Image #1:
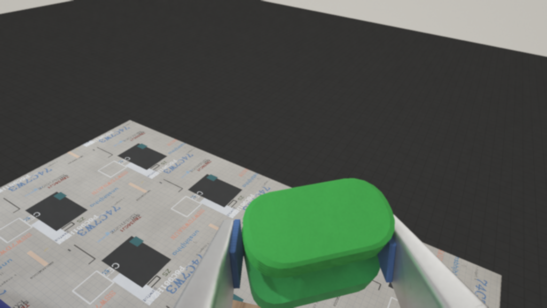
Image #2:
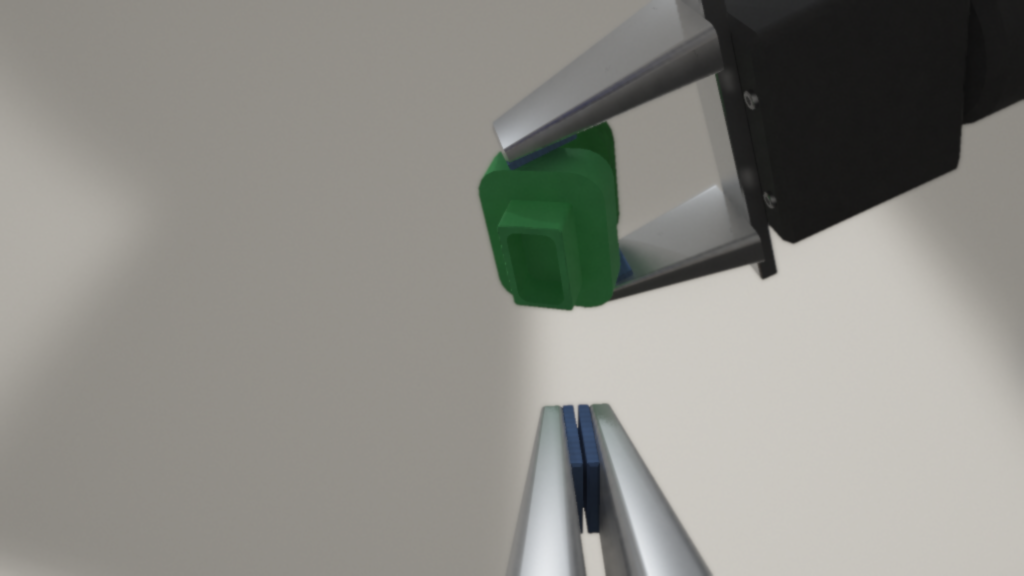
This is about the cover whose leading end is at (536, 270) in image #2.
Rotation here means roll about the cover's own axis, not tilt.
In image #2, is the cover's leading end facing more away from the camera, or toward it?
Toward
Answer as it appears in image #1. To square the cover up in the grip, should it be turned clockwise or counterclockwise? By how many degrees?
Clockwise, 12°
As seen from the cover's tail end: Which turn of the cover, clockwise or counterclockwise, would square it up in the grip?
Clockwise
